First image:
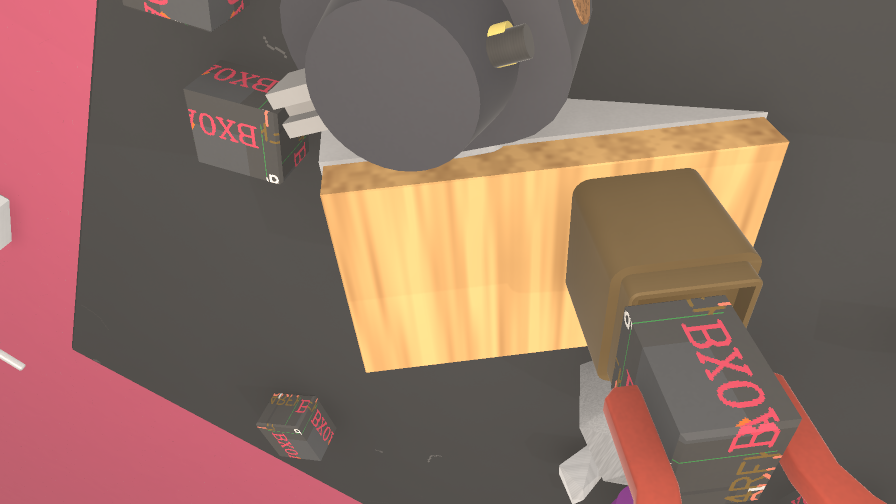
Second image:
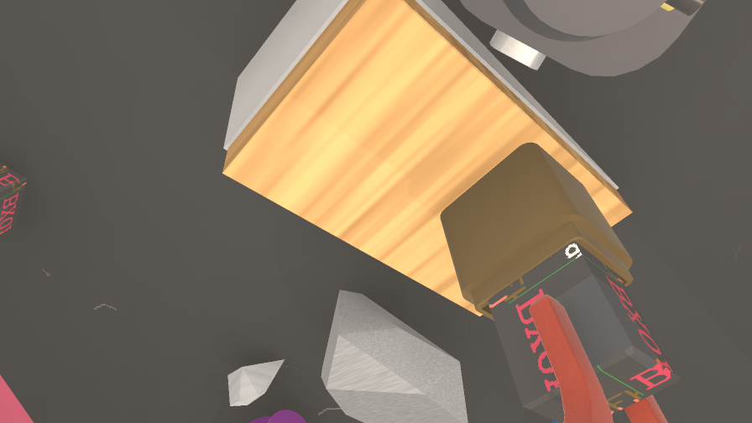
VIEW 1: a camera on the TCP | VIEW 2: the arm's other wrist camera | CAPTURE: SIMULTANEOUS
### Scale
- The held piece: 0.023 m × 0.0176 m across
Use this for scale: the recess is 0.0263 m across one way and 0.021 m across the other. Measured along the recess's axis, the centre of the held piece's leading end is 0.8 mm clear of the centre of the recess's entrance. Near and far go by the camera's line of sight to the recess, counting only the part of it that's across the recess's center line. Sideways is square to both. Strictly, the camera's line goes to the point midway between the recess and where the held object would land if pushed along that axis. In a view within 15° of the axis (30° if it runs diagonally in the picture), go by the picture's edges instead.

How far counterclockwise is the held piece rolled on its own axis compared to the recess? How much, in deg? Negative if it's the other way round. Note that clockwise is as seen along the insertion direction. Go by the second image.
0
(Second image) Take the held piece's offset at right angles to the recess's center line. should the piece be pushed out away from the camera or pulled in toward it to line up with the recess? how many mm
pushed out away from the camera, 5 mm
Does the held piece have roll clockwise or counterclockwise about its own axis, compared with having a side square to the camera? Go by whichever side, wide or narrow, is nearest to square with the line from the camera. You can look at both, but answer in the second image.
Counterclockwise
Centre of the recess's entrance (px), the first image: (683, 342)
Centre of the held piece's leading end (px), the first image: (662, 341)
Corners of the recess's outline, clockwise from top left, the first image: (638, 300), (756, 286), (722, 378), (620, 390)
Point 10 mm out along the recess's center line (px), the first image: (705, 385)
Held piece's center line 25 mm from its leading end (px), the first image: (721, 463)
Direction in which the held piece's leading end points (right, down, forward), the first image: [-0.09, -0.65, 0.75]
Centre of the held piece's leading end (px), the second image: (551, 285)
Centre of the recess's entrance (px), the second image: (554, 295)
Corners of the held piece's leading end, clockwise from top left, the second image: (491, 297), (571, 241), (612, 273), (534, 322)
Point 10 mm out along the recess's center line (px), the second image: (571, 331)
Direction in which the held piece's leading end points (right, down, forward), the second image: [-0.09, -0.65, 0.75]
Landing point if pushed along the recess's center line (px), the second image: (550, 282)
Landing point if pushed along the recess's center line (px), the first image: (661, 337)
